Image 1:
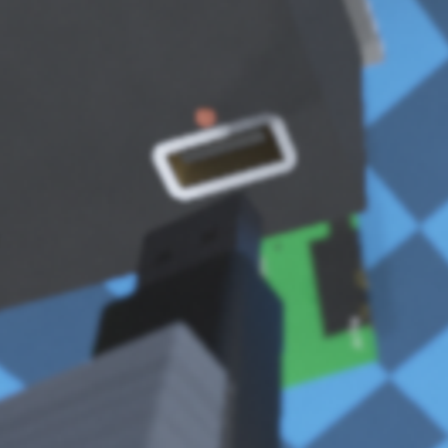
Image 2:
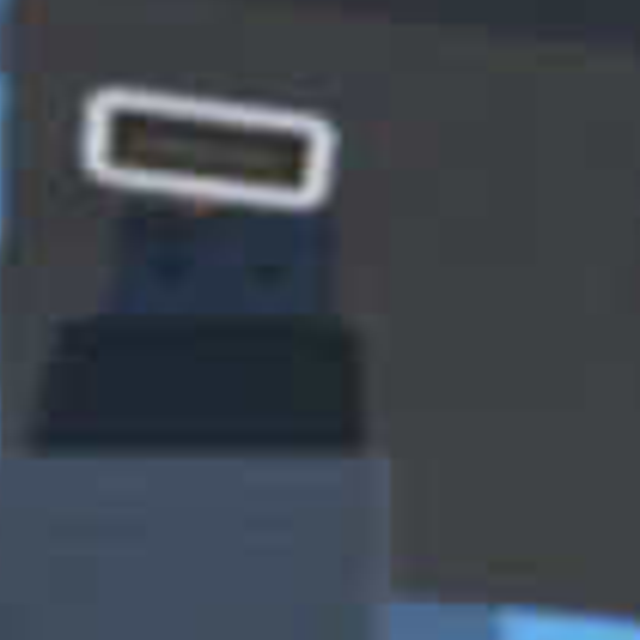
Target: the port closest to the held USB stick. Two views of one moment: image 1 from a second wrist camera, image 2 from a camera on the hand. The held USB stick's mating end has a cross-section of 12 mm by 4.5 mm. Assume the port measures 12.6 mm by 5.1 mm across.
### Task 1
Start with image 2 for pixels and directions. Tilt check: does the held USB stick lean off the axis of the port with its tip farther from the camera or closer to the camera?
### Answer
farther
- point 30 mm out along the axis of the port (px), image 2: (149, 530)
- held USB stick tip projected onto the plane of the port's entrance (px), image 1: (213, 175)
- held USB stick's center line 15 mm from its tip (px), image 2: (205, 419)
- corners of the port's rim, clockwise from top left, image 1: (162, 153), (270, 121), (287, 160), (180, 191)
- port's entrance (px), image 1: (224, 157)
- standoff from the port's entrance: 10 mm
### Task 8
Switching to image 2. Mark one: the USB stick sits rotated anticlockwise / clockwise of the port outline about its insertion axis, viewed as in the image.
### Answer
anticlockwise
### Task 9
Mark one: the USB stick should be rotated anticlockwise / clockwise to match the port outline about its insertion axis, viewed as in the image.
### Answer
clockwise
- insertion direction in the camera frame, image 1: [0.03, -0.56, 0.83]
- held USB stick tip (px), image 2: (231, 237)
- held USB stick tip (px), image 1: (203, 226)
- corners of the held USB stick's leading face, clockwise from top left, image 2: (122, 206), (334, 206), (337, 267), (130, 267)
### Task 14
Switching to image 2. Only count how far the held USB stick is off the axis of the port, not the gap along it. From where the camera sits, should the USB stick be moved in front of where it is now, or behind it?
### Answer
behind
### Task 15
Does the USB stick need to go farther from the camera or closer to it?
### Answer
Farther from the camera, by 2 mm.
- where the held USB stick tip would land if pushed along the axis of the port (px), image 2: (245, 132)
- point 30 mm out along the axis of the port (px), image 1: (192, 341)
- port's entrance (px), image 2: (208, 149)
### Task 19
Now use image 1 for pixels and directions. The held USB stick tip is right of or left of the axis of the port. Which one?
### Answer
left
